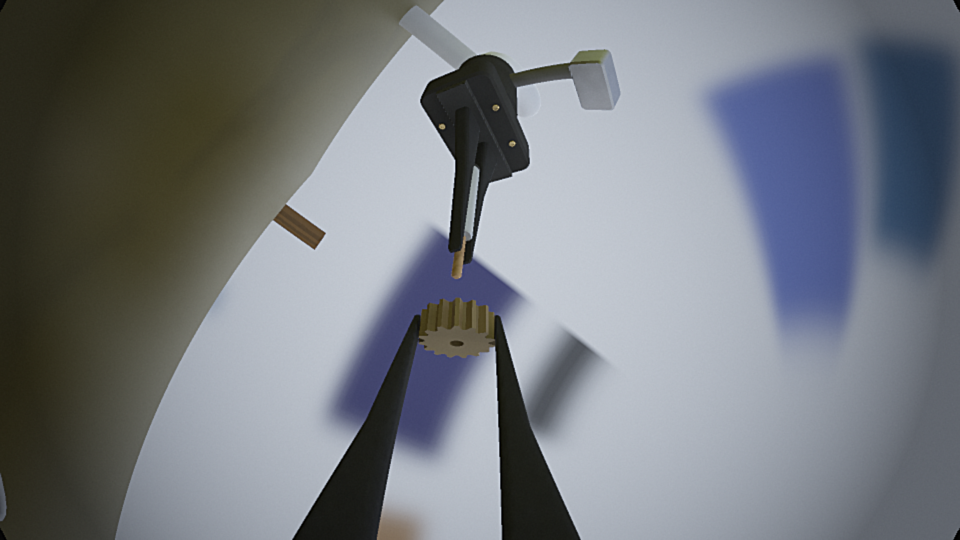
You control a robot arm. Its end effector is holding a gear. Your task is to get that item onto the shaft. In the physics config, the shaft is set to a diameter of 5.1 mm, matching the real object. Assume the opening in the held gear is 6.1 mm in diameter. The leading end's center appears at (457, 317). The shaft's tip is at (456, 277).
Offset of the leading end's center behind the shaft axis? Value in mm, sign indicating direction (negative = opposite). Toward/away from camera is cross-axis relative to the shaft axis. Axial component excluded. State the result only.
-9.6
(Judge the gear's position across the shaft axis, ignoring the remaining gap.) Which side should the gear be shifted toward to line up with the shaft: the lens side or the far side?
the far side
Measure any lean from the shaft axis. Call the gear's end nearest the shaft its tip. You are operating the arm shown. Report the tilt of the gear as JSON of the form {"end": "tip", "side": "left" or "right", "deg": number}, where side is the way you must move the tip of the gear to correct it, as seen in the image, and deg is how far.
{"end": "tip", "side": "right", "deg": 3}
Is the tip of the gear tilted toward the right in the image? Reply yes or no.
no
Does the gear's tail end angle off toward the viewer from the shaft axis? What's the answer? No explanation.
yes
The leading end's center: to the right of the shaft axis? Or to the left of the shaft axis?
right
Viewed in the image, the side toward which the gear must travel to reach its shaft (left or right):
Left
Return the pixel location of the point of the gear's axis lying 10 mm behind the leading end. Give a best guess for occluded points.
(456, 337)
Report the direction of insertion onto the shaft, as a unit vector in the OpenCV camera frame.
[0.07, -0.82, 0.57]
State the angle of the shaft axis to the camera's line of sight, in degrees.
57
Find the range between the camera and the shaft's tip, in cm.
17.0 cm
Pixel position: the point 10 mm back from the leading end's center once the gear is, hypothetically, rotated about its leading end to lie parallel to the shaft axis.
(455, 338)
